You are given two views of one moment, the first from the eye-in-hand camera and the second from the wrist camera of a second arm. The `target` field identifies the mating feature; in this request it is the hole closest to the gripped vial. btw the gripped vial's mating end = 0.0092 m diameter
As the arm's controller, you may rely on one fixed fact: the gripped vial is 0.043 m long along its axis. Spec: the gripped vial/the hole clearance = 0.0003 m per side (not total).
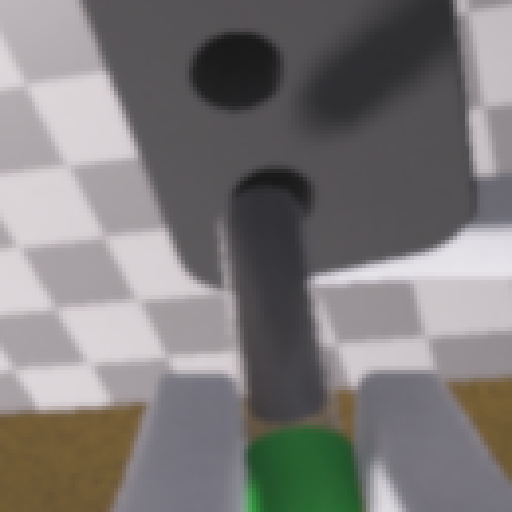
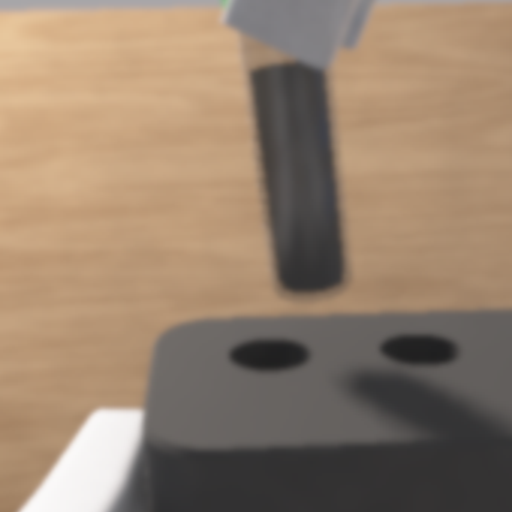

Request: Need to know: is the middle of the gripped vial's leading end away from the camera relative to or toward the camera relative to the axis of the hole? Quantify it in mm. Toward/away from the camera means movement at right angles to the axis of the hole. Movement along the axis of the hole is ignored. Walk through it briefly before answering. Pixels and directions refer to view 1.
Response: View 1: leading end at (260, 214), hole at (273, 200)
View 2: leading end at (313, 288), hole at (270, 354)
Let g be the gap along the axis, d the offset away from view 1's camera, and s the offset to the right in view 1
s ≈ -1.5 mm
In view 1 it looks 1.3 mm out along the axis: 0.66 g + 0.75 d + 0.01 s = 1.3
In view 2 it looks 7.4 mm out along the axis: 0.92 g + 0.04 d - 0.4 s = 7.4
Solving: g = 7.6 mm, d = -4.9 mm
Answer: toward, 4.9 mm
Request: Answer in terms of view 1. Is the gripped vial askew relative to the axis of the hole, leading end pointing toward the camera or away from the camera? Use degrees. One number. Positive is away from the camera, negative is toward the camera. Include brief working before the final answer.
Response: Leading end at (260, 214)
30 mm back along its center line: (295, 454)
If it were straight, that would be at (281, 435)
The difference has a component of 22.2 px away from the camera
At about 6.61 px/mm, that's 22.2 / 6.61 = 3.4 mm
Its tail end leans asin(3.4 / 30) = 7° that way, so its leading end points toward the camera
Answer: -7
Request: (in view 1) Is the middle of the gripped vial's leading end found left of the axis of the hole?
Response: yes
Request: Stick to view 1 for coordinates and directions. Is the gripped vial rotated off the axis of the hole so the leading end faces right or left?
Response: left
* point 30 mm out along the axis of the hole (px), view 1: (294, 403)
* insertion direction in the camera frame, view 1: [-0.04, -0.78, 0.63]
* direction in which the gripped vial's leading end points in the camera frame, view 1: [-0.09, -0.84, 0.54]
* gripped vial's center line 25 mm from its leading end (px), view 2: (285, 58)
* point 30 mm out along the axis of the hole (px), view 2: (264, 85)
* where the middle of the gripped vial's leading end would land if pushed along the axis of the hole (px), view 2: (313, 350)
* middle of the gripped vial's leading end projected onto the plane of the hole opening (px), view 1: (255, 168)
